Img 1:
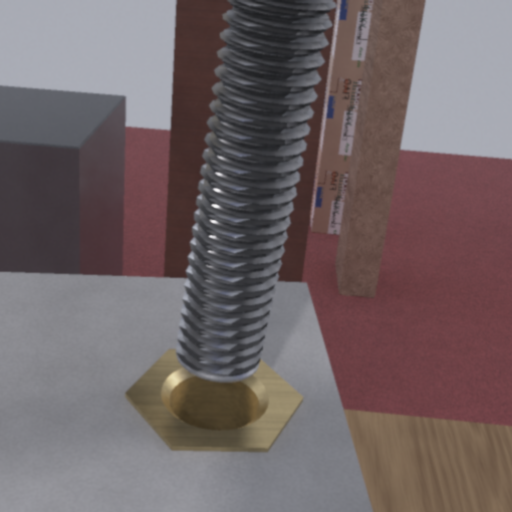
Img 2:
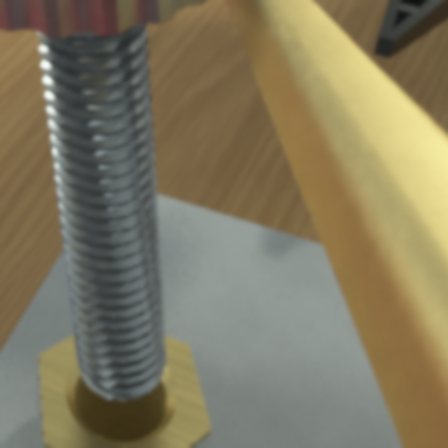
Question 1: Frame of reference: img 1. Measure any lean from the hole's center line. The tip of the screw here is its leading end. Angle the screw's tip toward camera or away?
away

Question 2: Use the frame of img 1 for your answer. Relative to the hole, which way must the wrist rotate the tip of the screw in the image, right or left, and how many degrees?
Right, 4 degrees
